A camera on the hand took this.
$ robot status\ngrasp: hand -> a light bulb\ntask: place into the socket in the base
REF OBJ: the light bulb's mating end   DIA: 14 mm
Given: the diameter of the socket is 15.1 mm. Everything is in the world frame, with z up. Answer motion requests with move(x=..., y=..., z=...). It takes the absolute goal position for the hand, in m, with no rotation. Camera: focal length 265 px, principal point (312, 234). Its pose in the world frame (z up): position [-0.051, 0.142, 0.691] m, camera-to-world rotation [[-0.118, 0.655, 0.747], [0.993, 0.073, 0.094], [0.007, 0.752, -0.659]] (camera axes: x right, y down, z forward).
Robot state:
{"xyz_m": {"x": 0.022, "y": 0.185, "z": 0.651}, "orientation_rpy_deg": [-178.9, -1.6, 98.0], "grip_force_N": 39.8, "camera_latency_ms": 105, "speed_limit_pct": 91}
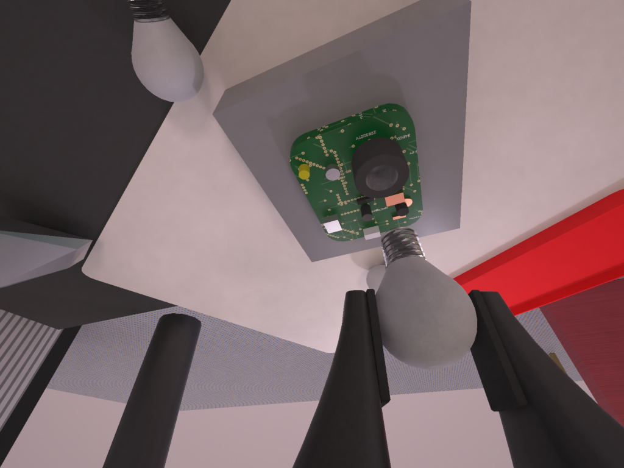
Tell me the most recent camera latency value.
105 ms
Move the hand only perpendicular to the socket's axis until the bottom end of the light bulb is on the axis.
move(x=0.022, y=0.185, z=0.651)
